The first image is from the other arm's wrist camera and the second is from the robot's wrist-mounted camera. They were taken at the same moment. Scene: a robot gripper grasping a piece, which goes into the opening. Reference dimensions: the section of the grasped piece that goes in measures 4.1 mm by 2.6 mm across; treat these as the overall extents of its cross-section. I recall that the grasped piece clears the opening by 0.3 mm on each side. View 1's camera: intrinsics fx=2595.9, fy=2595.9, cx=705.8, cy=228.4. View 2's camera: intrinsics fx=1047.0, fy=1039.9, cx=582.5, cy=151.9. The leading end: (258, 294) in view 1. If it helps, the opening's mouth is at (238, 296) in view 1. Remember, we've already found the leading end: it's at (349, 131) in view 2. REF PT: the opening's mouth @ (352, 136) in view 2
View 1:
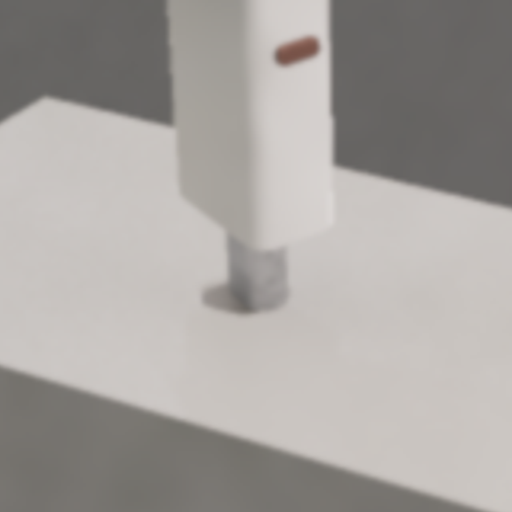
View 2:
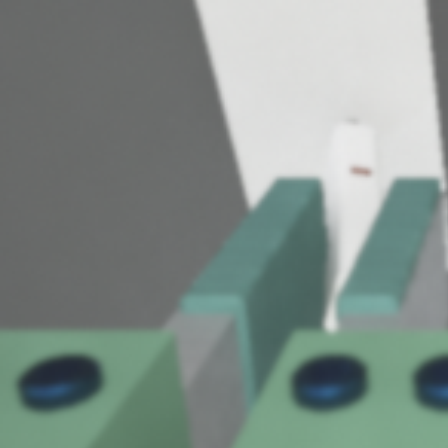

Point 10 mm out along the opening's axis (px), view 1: (218, 139)
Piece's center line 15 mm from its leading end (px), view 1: (249, 60)
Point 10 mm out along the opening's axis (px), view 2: (355, 181)
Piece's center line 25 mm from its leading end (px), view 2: (354, 237)
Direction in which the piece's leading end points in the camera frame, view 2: [-0.21, -0.52, 0.83]
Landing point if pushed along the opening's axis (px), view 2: (349, 129)
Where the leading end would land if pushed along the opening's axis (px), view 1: (259, 299)
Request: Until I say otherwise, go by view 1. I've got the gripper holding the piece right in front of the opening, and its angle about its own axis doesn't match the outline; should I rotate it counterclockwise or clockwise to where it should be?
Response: Rotate it 20° counterclockwise.
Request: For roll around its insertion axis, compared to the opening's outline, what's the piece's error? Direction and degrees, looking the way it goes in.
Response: Clockwise 20°
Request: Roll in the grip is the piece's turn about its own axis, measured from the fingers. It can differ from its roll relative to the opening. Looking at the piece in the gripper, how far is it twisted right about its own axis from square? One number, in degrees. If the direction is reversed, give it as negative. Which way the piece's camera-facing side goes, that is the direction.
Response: -18
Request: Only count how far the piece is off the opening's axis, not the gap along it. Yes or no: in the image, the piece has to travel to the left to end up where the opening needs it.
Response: Yes
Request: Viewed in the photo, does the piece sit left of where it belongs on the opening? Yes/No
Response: No
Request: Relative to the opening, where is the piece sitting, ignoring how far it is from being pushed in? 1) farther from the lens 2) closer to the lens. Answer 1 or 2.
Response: 2
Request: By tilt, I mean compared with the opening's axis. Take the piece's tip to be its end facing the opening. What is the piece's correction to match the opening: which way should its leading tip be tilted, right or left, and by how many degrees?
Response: Right, 4 degrees
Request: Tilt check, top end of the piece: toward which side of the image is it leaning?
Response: Right
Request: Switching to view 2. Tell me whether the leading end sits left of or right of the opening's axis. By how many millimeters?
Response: 0 mm
